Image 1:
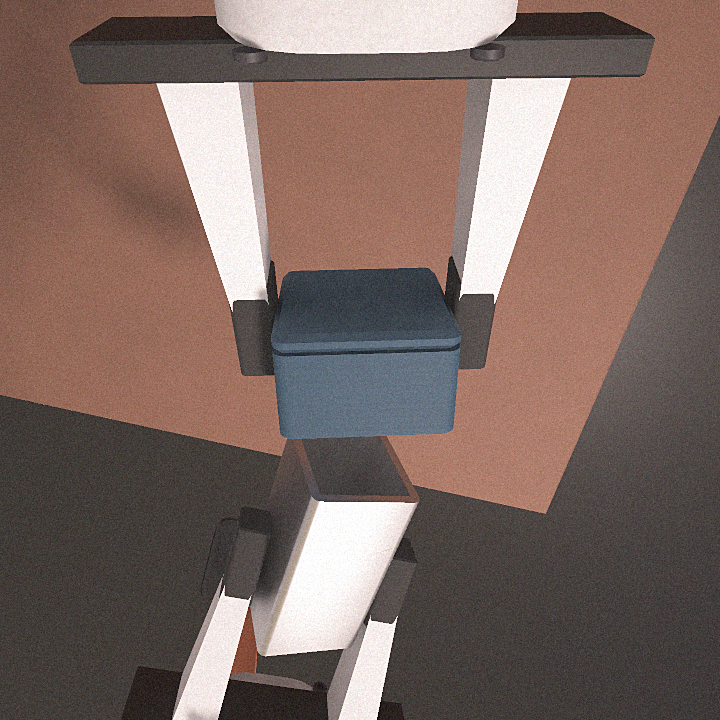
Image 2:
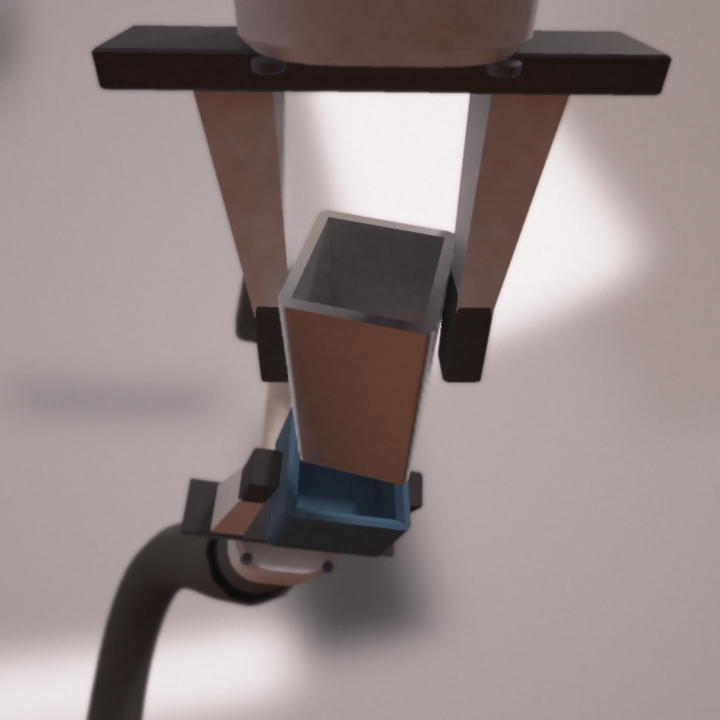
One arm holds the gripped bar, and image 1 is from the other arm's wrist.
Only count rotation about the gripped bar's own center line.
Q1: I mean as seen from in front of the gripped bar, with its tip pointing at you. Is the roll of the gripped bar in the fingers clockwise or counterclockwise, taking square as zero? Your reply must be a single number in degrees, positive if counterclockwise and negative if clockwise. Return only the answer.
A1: 15
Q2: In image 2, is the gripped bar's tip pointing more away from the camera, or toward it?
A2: away
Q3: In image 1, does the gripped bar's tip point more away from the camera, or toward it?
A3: toward
